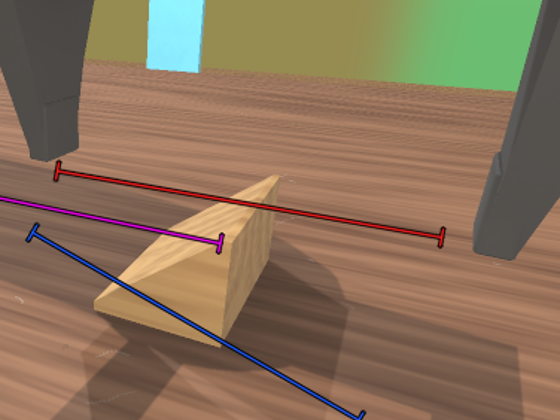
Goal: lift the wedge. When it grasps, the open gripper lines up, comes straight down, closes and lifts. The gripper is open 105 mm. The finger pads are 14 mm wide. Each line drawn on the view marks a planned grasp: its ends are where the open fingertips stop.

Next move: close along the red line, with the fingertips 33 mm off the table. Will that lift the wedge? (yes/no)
no
